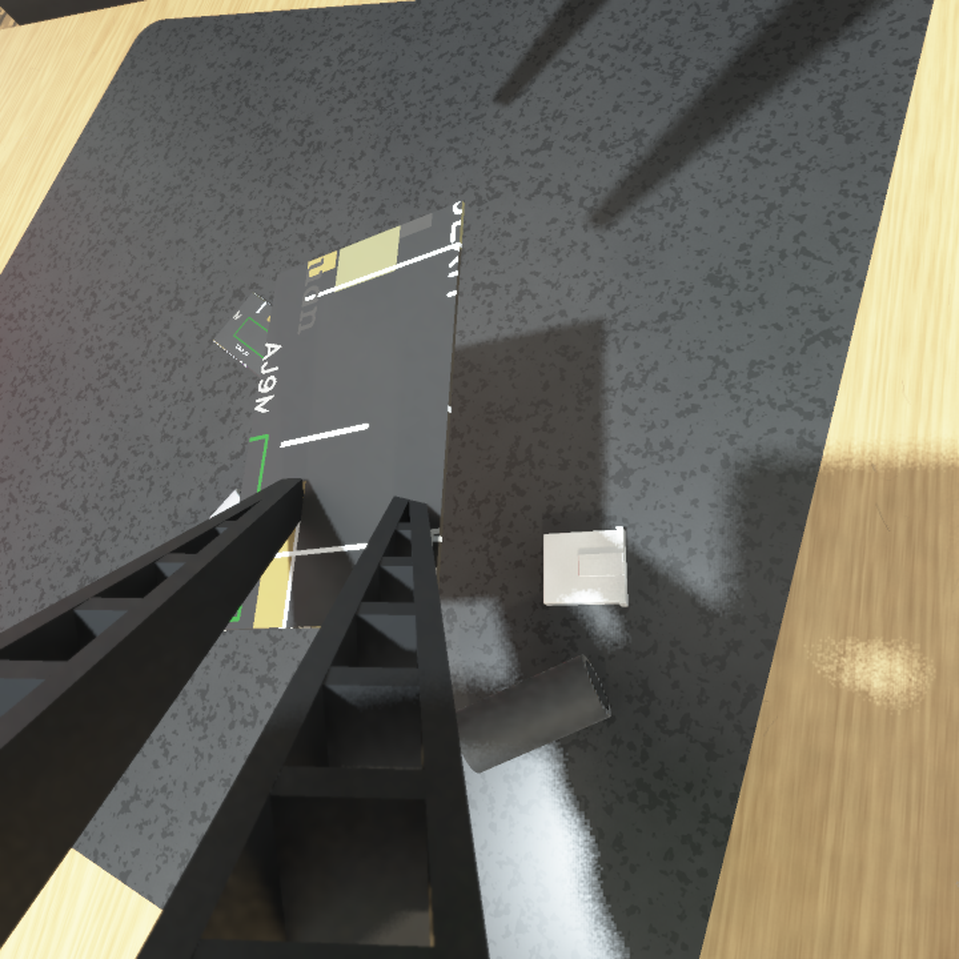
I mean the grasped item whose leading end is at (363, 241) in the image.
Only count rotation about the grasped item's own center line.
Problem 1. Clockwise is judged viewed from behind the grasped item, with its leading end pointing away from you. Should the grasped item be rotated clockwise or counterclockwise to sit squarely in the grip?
Clockwise

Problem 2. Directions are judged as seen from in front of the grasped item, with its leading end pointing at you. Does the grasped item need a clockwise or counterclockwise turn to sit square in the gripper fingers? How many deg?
Counterclockwise, 30 degrees
